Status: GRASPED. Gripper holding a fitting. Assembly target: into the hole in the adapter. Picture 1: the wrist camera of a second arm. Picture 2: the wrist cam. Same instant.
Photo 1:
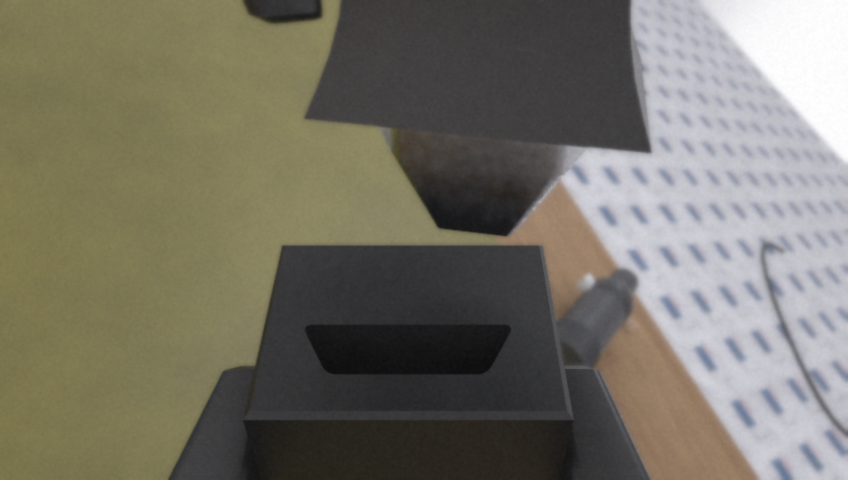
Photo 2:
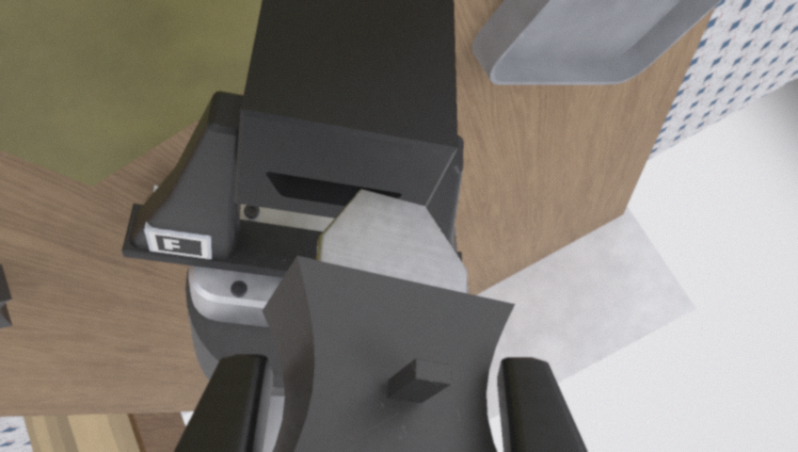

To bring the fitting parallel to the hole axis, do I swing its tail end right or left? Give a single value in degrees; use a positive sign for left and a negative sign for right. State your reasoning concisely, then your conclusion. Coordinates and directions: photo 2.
Tip at (389, 203)
30 mm back along its center line: (385, 363)
If it were straight, that would be at (383, 364)
The difference has a component of 1.7 px right
At about 6.41 px/mm, that's 1.7 / 6.41 = 0.3 mm
Its tail end leans asin(0.3 / 30) = 1° that way, so its tip points left
Answer: 1

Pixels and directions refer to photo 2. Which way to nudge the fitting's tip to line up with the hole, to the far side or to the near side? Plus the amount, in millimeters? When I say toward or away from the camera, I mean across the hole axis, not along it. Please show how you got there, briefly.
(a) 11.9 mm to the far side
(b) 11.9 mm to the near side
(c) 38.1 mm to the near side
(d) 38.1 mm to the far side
Photo 2: tip at (389, 203), hole at (332, 193)
Photo 1: tip at (474, 224), hole at (407, 348)
Let g be the gap along the axis, d the offset away from photo 2's camera, and s the offset to the right in photo 2
s ≈ 10.9 mm
In photo 2 it looks 0.8 mm out along the axis: 0.83 g + 0.55 d - 0.03 s = 0.8
In photo 1 it looks 16.0 mm out along the axis: 0.62 g - 0.78 d + 0.09 s = 16.0
Solving: g = 9.2 mm, d = -11.9 mm
Answer: a

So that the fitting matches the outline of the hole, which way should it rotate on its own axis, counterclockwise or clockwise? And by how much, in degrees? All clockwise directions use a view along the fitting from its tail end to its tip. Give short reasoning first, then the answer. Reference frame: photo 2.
Across its tip, its midline runs from (357, 195) to (420, 211)
Matched to the hole, that would run from (355, 198) to (422, 208)
So it's rolled about 10° clockwise
Answer: 10° counterclockwise

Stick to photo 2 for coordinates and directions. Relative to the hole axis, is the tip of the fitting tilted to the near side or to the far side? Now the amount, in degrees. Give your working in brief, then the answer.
If it were straight, the fitting would be seen about 57° from end-on
It's seen about 56° from end-on
Its tail end leans 57 - 56 = 1° to the near side, so its tip points to the far side
Answer: 1° to the far side
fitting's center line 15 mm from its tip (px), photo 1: (480, 128)
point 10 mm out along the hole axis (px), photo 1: (405, 295)
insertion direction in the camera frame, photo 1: [0.00, 0.74, 0.68]
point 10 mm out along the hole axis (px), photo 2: (328, 236)
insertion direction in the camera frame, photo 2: [0.02, -0.85, 0.52]
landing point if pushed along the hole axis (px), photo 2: (391, 161)
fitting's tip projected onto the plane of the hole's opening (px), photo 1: (471, 272)

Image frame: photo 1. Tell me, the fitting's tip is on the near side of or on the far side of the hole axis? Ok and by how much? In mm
13.8 mm to the far side

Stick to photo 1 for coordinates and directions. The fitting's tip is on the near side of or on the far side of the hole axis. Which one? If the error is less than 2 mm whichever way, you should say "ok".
far side
